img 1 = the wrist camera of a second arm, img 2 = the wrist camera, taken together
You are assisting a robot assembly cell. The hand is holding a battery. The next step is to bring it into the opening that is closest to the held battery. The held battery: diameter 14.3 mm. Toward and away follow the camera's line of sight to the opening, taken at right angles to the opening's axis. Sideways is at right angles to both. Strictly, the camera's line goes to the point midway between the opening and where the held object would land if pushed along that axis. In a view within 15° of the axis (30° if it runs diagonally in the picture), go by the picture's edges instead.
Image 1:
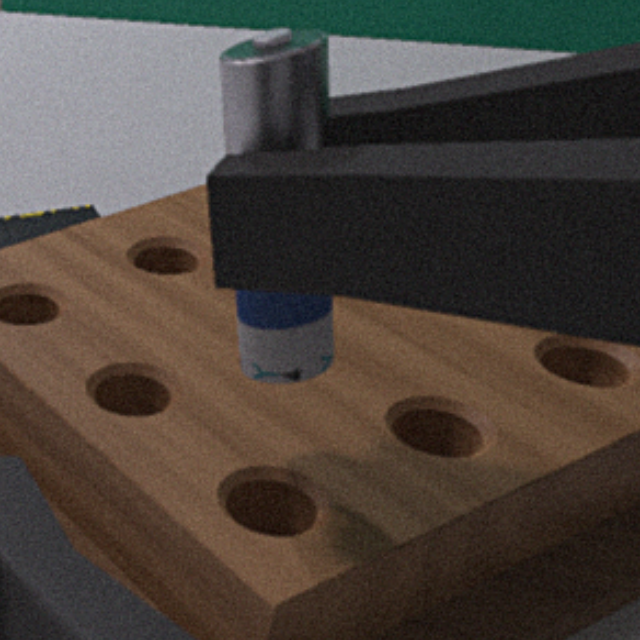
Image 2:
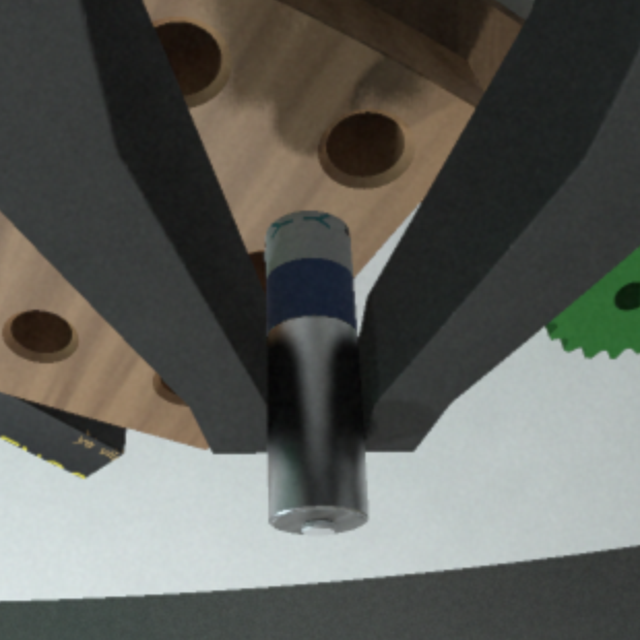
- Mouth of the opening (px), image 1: (273, 500)
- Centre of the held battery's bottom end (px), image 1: (286, 364)
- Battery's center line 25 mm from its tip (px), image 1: (280, 217)
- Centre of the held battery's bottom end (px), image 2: (307, 234)
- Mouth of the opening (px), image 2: (366, 150)
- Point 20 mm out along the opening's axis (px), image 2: (382, 217)
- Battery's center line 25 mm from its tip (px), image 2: (313, 365)
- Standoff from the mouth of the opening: 0.0183 m
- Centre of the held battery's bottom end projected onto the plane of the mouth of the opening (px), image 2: (300, 172)
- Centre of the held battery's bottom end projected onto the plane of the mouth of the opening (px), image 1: (267, 451)

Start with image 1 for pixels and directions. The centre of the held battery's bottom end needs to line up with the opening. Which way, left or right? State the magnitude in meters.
0.0027 m right

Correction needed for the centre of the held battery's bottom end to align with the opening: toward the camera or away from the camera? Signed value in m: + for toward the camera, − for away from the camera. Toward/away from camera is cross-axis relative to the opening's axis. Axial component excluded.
+0.0127

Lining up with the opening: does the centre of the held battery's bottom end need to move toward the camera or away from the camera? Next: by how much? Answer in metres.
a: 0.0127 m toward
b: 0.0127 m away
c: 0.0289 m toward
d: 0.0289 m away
a

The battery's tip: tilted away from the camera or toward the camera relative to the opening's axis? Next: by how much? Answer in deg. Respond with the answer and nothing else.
4.0 degrees toward

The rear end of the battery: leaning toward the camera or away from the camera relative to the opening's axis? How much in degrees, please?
4.0 degrees away

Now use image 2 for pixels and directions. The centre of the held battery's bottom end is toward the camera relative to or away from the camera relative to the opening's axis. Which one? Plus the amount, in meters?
0.0026 m away

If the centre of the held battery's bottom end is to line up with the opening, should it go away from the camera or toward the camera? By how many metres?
0.0026 m toward
